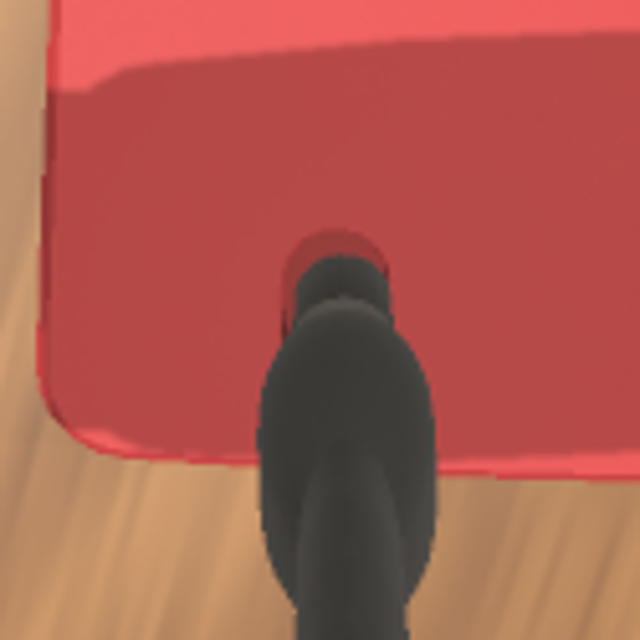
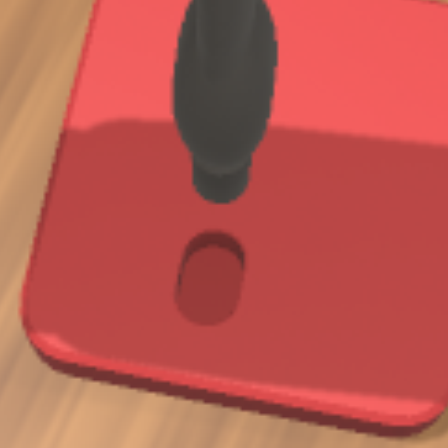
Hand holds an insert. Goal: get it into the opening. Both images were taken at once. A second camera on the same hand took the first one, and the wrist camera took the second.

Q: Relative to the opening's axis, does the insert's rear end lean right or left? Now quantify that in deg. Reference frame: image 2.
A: 0 deg
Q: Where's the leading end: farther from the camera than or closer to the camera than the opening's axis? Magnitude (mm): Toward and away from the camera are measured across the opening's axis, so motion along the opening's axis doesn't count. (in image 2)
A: 6.5 mm farther
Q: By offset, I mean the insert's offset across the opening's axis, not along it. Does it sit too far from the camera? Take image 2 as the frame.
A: Yes.
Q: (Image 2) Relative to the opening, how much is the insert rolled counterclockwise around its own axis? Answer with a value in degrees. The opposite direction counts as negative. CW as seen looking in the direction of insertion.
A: 5
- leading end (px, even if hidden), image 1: (343, 329)
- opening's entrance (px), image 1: (333, 308)
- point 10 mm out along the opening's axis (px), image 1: (334, 349)
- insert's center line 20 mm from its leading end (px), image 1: (346, 433)
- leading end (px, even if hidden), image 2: (222, 160)
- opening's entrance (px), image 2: (210, 276)
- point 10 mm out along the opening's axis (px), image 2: (210, 253)
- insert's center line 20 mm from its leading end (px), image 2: (224, 93)
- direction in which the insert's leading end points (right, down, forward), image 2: [-0.09, 0.29, 0.95]
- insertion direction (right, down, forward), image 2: [-0.09, 0.29, 0.95]
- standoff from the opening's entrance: 25.5 mm
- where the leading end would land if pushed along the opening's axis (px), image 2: (221, 228)
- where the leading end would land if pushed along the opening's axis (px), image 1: (340, 228)
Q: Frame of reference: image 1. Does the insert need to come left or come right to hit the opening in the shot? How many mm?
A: Left, 0.7 mm
